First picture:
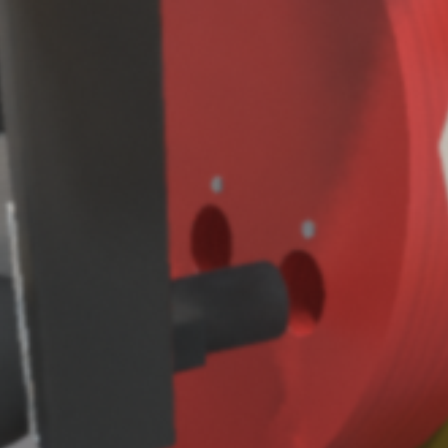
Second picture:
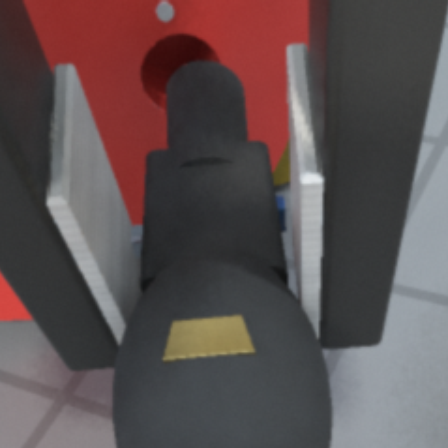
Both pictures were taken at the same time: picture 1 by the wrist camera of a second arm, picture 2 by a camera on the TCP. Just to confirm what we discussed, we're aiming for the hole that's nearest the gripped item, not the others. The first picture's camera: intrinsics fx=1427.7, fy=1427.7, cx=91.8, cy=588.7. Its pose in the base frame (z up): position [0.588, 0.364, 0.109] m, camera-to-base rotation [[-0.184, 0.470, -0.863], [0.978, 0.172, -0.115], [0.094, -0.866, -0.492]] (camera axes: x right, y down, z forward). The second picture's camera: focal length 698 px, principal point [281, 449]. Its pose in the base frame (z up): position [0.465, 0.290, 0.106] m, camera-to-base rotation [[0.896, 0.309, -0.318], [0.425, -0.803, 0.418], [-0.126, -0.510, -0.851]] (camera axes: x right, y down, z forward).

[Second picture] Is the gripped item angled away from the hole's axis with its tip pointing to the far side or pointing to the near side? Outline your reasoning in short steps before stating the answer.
Tip at [205, 93]
30 mm back along its center line: [217, 296]
If it were straight, that would be at [256, 251]
The difference has a component of 37.5 px to the far side
At about 6.91 px/mm, that's 37.5 / 6.91 = 5.4 mm
Its back end leans asin(5.4 / 30) = 10° that way, so its tip points to the near side
Answer: Near side

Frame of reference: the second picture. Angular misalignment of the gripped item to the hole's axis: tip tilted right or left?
Right

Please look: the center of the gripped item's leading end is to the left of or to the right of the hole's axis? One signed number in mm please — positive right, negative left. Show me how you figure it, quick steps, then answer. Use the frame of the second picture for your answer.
Tip at [205, 93], hole at [181, 76]
Gap along the axis ≈ 5.6 mm
Pushed straight in, it lands at [197, 69]
Its miss has a component of 17.4 px right
Scale that way ≈ 7.64 px/mm
Offset = 17.4 / 7.64 = 2.3 mm
Answer: 2.3

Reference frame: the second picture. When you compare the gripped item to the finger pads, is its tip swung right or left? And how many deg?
0°

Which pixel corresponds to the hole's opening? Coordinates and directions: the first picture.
[299, 292]

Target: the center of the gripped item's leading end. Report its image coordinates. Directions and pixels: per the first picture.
[273, 299]

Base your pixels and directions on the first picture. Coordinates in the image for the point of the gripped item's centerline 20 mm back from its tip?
[122, 331]

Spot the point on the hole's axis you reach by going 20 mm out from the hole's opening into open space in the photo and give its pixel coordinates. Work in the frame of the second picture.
[209, 168]

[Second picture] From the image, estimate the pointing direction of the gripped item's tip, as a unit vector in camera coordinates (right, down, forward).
[-0.08, -0.93, 0.35]

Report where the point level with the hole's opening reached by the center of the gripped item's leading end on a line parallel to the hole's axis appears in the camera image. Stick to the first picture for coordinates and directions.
[309, 295]
